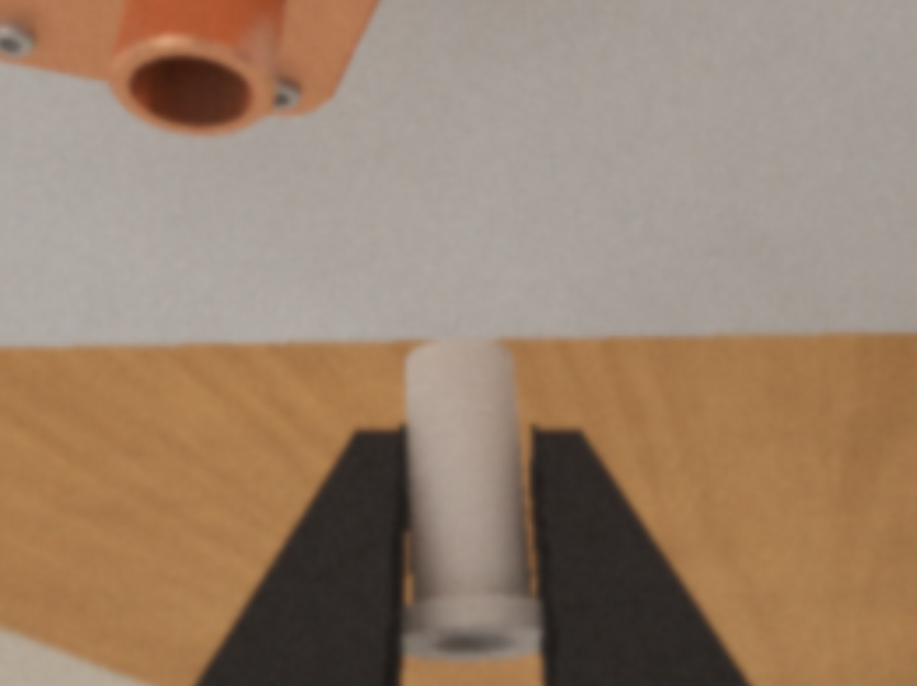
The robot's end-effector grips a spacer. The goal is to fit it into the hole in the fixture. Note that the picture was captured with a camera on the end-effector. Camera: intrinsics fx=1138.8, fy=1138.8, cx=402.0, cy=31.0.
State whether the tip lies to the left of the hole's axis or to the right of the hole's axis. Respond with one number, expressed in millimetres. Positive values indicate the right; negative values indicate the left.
24.0
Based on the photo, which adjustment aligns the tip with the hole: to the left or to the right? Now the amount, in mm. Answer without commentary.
Left, 24.0 mm
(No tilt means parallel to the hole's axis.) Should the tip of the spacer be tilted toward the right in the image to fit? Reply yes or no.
yes
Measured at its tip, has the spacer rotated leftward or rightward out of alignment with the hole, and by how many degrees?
Leftward, 2°
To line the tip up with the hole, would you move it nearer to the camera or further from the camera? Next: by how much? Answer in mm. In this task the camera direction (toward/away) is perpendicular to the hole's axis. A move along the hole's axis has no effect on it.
Nearer, 22.3 mm
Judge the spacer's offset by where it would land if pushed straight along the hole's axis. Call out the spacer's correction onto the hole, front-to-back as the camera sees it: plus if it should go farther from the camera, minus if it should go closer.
-22.3 mm
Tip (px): [459, 360]
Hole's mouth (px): [191, 92]
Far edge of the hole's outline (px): [195, 127]
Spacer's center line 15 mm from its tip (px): [468, 538]
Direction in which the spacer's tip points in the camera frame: [-0.02, -0.78, 0.63]
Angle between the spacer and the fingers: 21 deg
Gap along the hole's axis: 11.7 mm
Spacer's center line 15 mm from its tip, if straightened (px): [461, 538]
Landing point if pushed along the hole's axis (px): [458, 243]
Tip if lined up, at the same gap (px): [169, 222]
